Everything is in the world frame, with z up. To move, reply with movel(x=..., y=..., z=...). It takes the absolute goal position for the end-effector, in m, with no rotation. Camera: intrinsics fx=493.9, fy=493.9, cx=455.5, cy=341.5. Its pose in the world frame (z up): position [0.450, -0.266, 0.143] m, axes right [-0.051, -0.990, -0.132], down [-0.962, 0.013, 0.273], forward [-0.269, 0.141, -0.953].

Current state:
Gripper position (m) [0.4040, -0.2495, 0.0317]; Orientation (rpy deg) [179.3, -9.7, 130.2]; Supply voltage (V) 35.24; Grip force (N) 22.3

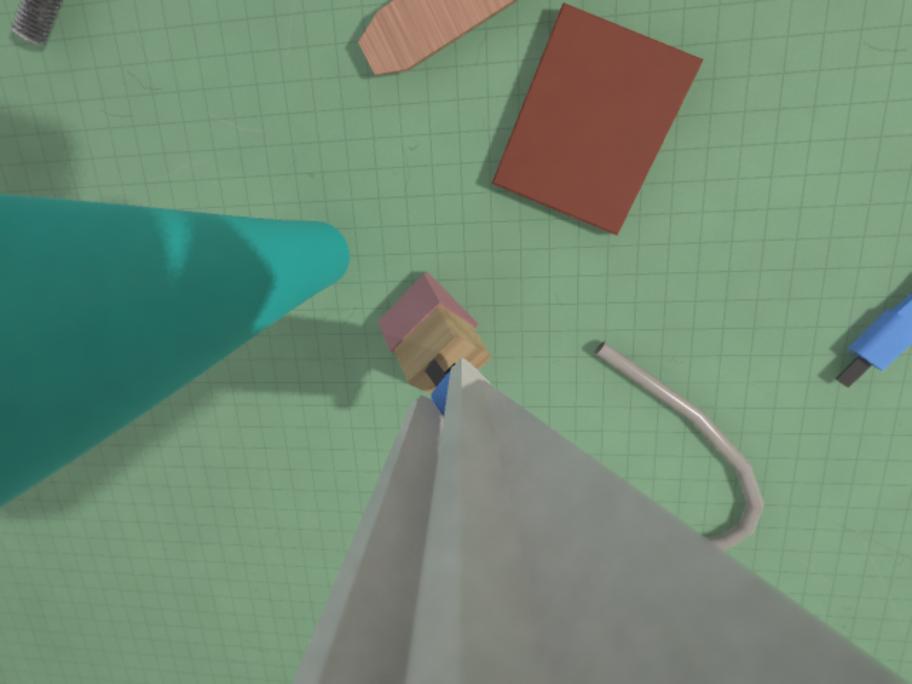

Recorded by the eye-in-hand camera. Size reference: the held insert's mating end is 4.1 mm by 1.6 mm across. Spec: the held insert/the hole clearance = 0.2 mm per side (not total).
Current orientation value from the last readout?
[179.3, -9.7, 130.2]
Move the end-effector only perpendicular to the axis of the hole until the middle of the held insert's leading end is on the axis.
movel(x=0.4002, y=-0.2540, z=0.0265)
